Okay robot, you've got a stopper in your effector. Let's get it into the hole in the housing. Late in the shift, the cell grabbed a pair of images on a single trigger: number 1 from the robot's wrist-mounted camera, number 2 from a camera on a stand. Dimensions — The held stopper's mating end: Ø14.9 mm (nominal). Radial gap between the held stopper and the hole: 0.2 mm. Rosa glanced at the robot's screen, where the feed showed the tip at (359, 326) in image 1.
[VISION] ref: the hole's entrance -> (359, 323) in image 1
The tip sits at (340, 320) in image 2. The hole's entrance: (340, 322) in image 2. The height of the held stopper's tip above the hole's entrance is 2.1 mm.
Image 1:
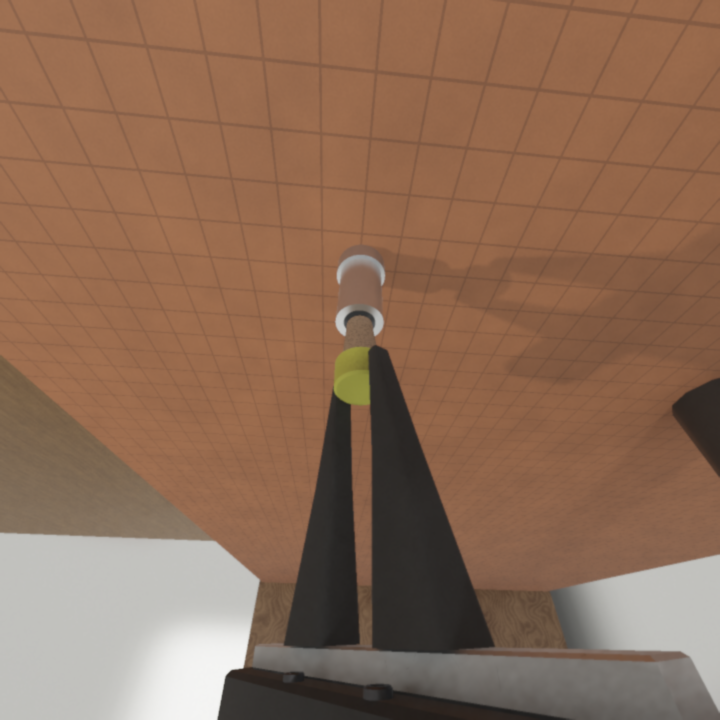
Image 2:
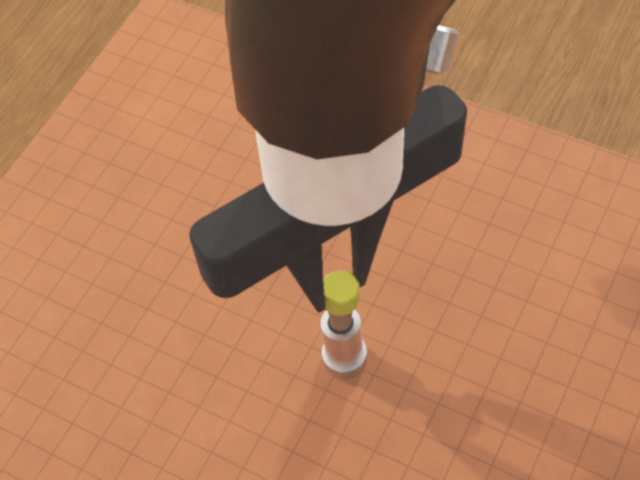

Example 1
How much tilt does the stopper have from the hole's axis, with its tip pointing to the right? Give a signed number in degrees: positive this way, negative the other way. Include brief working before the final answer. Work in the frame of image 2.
Tip at (340, 320)
30 mm back along its center line: (340, 294)
If it were straight, that would be at (337, 295)
The difference has a component of 2.9 px to the right
At about 1.86 px/mm, that's 2.9 / 1.86 = 1.6 mm
Its tail end leans asin(1.6 / 30) = 3° that way, so its tip points to the left
Answer: -3

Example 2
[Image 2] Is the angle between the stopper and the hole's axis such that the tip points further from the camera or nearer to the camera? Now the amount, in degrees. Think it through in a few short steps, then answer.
Tip at (340, 320)
30 mm back along its center line: (340, 294)
If it were straight, that would be at (337, 295)
The difference has a component of 1.2 px further from the camera
At about 1.64 px/mm, that's 1.2 / 1.64 = 0.7 mm
Its tail end leans asin(0.7 / 30) = 1° that way, so its tip points nearer to the camera
Answer: 1 deg nearer

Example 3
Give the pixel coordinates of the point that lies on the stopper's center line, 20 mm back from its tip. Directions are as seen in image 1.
(360, 356)

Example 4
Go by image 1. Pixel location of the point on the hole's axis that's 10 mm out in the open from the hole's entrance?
(359, 337)

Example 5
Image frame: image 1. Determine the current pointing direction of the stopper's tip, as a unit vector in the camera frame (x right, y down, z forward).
[-0.02, -0.71, 0.70]

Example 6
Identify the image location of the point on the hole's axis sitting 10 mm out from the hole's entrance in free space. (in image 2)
(339, 314)

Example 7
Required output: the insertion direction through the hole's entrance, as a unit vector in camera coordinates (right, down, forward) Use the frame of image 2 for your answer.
[0.07, 0.51, 0.85]

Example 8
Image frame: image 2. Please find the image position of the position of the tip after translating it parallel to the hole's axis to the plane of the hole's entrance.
(340, 322)

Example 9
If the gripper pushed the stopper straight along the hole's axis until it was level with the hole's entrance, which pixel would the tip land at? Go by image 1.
(359, 323)

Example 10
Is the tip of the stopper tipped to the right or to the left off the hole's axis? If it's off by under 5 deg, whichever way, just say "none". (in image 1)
none

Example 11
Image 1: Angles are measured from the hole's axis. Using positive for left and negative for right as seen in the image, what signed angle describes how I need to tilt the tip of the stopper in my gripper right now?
-2°
